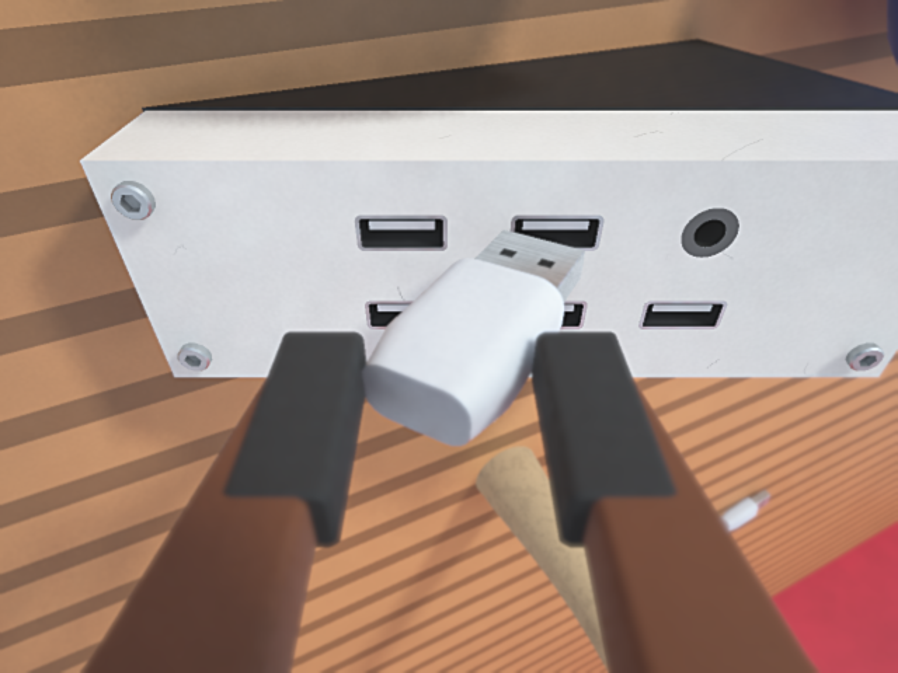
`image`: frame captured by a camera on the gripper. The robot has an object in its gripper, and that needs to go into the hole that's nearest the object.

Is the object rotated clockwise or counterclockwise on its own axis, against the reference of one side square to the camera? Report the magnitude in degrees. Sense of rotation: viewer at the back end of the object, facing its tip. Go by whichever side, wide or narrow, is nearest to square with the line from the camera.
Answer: 29° counterclockwise
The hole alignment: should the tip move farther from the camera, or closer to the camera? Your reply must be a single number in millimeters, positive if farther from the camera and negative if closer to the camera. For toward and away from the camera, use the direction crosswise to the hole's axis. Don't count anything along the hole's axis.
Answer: 1
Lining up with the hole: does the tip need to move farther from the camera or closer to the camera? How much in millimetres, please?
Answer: 1 mm farther
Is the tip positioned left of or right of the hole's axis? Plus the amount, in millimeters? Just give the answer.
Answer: 3 mm left
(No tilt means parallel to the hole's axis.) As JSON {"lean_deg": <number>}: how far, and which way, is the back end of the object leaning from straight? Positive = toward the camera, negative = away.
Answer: {"lean_deg": 11}
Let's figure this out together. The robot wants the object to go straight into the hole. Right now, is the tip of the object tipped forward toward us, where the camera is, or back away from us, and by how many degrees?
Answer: Back away from us, 11 degrees.
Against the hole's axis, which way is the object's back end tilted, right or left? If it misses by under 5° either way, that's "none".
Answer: left
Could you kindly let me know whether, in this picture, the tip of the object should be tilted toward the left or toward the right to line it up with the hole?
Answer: The tip should be tilted toward the left.
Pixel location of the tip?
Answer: [541, 253]
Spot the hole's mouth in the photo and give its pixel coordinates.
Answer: [555, 233]
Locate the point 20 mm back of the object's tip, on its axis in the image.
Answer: [475, 332]
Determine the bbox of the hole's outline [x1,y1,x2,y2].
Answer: [512, 218, 600, 247]
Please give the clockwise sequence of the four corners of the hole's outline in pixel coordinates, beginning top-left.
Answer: [515, 218], [600, 218], [594, 247], [512, 247]
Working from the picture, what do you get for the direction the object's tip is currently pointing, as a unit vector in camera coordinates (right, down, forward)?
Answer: [0.49, -0.55, 0.68]
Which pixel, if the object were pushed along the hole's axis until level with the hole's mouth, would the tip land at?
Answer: [536, 231]
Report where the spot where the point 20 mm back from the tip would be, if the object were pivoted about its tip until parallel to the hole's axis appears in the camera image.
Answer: [564, 348]
